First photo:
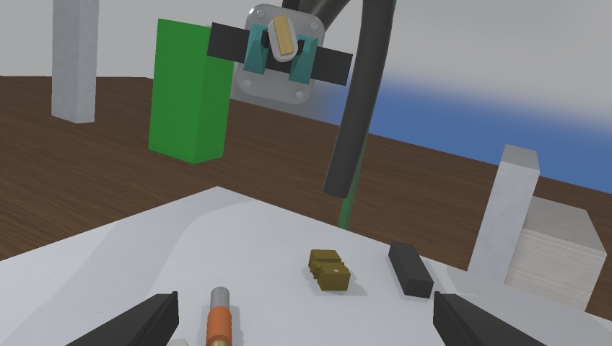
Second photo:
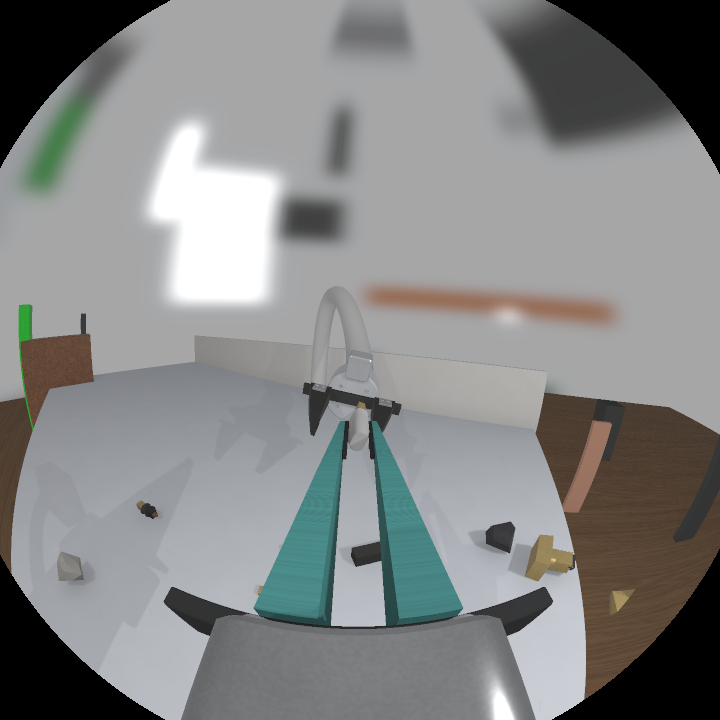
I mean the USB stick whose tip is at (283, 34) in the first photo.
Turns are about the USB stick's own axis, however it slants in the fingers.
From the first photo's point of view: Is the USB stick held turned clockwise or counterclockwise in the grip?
Counterclockwise
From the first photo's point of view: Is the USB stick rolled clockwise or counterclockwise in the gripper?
Counterclockwise
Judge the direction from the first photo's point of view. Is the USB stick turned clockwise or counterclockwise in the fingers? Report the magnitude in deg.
Counterclockwise, 24.6°
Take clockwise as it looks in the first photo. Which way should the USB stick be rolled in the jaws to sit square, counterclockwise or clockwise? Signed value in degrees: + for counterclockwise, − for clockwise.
-24.6
